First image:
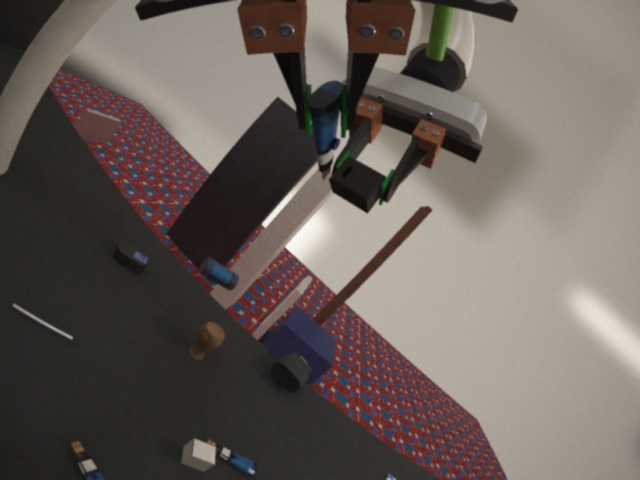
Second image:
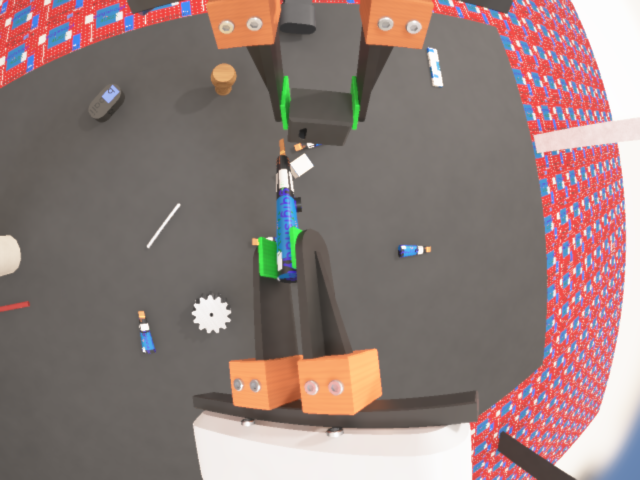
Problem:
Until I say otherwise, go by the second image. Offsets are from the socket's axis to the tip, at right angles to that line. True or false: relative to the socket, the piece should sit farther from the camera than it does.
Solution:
False
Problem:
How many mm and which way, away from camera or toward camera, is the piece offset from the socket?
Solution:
8.0 mm away from the camera.
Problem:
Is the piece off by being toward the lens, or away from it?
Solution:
Away from the lens, 8.0 mm.
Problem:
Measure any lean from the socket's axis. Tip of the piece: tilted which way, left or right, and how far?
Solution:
6.3° to the left
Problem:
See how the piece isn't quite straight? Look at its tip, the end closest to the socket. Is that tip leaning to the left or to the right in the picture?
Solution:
Left
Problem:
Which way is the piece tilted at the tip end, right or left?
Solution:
Left
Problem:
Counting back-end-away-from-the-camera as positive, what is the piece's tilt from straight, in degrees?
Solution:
-7.0 degrees
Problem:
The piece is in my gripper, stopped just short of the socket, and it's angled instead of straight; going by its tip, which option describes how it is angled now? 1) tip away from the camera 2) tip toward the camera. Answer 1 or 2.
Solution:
1
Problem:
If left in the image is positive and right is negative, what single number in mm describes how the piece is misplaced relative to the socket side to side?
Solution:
+8.2 mm
